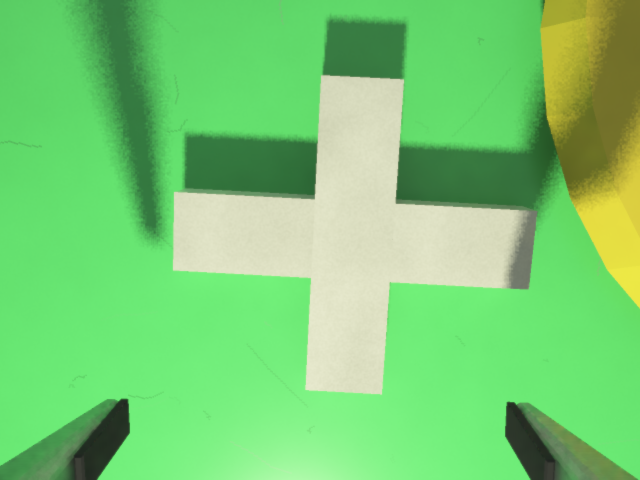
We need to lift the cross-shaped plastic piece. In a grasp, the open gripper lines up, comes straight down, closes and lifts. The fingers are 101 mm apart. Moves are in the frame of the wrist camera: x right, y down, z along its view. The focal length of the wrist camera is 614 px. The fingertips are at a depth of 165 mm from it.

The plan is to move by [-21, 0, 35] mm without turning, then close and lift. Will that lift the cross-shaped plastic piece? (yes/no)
no
